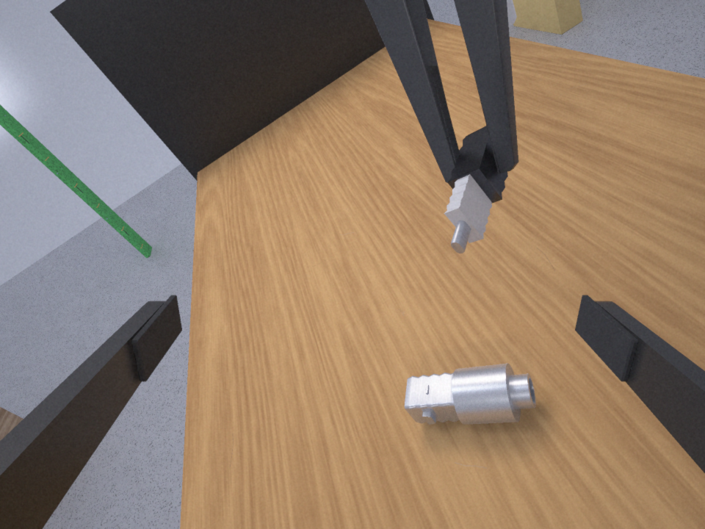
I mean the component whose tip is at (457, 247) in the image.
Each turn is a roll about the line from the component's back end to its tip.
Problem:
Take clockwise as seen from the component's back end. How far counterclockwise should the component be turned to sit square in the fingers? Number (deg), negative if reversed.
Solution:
10.3
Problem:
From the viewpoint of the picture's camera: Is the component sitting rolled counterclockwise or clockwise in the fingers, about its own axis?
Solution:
Counterclockwise
